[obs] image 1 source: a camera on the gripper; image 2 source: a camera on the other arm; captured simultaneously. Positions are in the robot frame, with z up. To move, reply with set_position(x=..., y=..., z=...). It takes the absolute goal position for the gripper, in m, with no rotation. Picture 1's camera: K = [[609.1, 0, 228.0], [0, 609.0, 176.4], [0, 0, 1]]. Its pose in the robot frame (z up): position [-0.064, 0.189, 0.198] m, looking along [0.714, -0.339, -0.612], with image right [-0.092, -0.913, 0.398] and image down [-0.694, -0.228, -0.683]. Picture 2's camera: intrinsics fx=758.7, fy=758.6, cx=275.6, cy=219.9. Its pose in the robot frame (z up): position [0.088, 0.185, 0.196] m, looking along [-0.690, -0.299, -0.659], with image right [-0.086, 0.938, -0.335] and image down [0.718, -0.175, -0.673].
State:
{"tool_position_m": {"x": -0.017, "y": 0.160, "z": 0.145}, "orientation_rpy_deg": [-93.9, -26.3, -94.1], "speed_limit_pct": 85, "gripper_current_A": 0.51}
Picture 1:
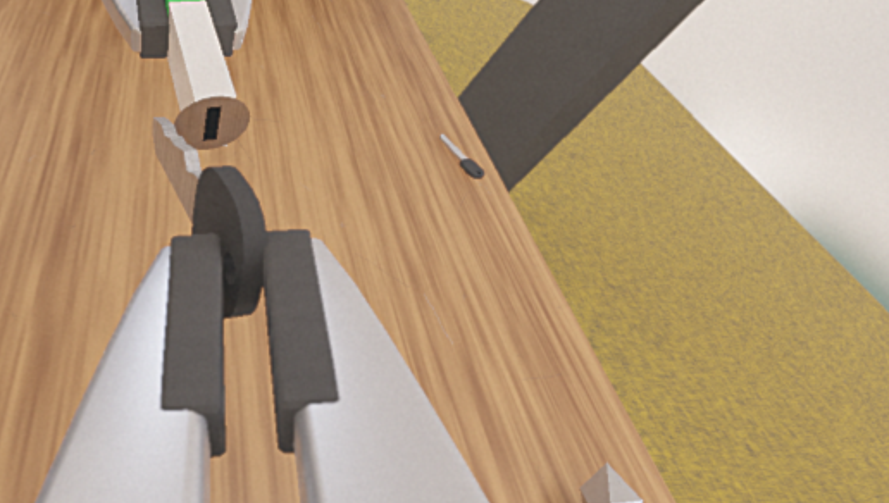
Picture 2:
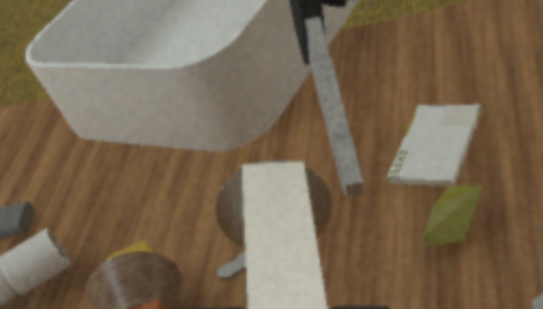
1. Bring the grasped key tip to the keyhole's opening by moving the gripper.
set_position(x=-0.015, y=0.150, z=0.146)
